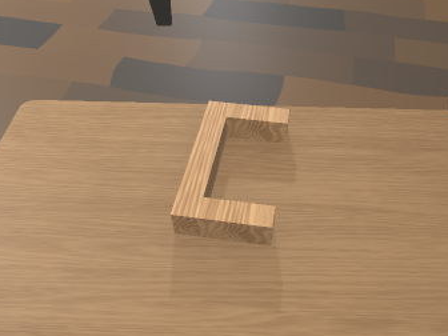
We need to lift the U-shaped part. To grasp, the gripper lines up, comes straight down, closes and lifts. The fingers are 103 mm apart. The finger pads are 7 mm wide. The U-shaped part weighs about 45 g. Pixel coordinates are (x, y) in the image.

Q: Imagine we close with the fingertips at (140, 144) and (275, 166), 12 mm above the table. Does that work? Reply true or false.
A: true
